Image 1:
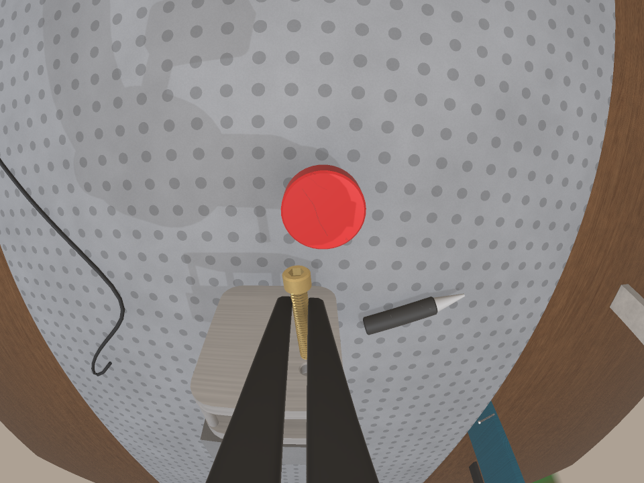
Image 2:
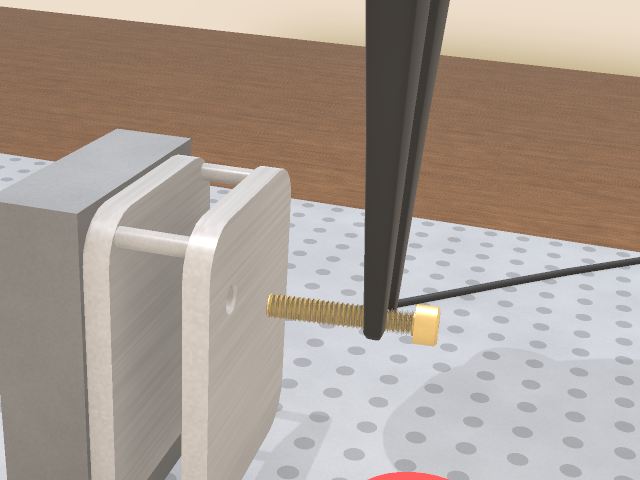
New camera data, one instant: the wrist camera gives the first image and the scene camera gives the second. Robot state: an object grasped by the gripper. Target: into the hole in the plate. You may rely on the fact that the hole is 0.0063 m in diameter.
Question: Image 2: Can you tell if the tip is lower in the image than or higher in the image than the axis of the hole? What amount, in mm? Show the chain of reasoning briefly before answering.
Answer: Tip at (268, 305), hole at (231, 298)
Gap along the axis ≈ 9.5 mm
Pushed straight in, it lands at (231, 298)
Its miss has a component of 0.2 px down in the image
Scale that way ≈ 4.18 px/mm
Offset = 0.2 / 4.18 = 0.0 mm
Final answer: 0.0 mm

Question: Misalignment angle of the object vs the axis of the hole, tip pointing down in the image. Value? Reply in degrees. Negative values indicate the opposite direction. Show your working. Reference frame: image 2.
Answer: Tip at (268, 305)
30 mm back along its center line: (394, 321)
If it were straight, that would be at (392, 326)
The difference has a component of 5.1 px up in the image
At about 4.32 px/mm, that's 5.1 / 4.32 = 1.2 mm
Its tail end leans asin(1.2 / 30) = 2° that way, so its tip points down in the image
Final answer: 2

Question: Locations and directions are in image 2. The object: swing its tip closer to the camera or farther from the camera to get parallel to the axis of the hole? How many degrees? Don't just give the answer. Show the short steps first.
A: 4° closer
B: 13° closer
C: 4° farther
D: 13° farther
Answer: If it were straight, the object would be seen about 75° from end-on
It's seen about 79° from end-on
Its tail end leans 79 - 75 = 4° farther from the camera, so its tip points closer to the camera
Final answer: C

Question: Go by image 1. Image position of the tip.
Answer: (307, 354)

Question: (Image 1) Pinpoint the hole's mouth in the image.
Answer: (307, 369)

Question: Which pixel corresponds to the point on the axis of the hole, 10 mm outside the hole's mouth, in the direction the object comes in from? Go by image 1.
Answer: (307, 353)

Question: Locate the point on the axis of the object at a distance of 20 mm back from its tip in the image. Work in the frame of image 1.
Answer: (302, 318)

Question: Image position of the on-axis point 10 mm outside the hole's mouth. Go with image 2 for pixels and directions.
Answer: (271, 305)

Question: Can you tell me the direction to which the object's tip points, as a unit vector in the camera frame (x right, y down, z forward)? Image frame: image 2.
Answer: [-0.98, -0.11, 0.15]

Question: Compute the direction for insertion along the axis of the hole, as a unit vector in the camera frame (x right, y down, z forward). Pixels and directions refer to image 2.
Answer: [-0.97, -0.15, 0.21]

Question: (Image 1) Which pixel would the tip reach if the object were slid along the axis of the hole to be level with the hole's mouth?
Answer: (308, 369)

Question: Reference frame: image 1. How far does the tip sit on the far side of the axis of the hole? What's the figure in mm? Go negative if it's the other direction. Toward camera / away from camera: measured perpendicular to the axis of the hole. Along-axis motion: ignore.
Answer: 0.0
